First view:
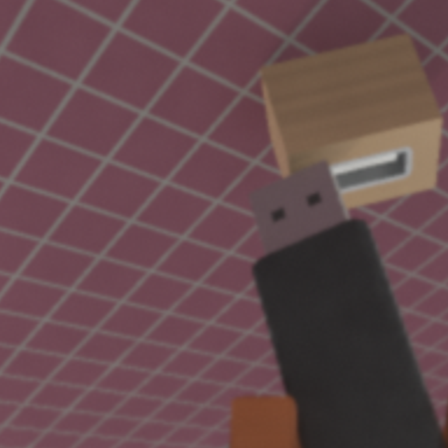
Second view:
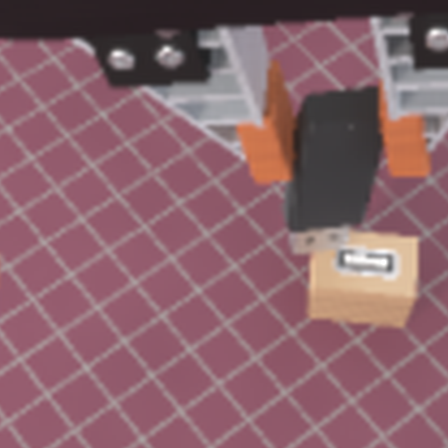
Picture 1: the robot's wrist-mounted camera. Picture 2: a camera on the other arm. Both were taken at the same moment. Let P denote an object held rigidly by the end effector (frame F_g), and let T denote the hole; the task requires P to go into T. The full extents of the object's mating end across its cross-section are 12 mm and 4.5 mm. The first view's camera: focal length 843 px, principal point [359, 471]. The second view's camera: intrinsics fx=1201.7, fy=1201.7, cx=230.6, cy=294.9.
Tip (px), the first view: [291, 184]
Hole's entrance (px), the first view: [365, 172]
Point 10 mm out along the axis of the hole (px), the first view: [385, 228]
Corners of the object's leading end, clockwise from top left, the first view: [246, 192], [326, 157], [336, 177], [259, 211]
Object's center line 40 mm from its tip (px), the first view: [369, 434]
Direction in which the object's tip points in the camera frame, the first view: [-0.27, -0.89, 0.37]
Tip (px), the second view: [317, 243]
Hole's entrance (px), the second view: [366, 262]
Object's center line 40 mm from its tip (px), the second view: [339, 136]
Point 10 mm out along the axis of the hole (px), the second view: [373, 240]
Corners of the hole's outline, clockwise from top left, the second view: [338, 249], [395, 255], [394, 274], [337, 269]
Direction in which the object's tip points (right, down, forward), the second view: [-0.04, 0.47, 0.88]
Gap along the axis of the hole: 1.3 mm
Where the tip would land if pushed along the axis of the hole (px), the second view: [316, 246]
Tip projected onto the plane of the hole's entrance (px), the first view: [289, 177]

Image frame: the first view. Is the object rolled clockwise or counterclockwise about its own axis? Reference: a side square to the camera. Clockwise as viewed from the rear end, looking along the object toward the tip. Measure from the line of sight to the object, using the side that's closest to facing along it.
Counterclockwise

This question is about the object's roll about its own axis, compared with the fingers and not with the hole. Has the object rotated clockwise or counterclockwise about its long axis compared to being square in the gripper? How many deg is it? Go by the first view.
Counterclockwise, 15°

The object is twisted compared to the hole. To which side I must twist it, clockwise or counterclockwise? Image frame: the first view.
Clockwise

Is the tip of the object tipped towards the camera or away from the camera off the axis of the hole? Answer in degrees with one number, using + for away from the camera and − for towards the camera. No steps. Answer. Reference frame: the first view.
2

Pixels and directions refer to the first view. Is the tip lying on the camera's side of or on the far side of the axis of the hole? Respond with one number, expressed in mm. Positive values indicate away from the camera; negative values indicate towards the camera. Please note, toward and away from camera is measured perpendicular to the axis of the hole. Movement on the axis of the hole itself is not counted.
-4.4

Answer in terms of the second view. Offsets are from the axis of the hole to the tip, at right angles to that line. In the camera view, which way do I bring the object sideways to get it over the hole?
To the right

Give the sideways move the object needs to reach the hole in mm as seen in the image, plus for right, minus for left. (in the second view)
+11.4 mm

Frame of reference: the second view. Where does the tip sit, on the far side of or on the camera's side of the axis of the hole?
Far side
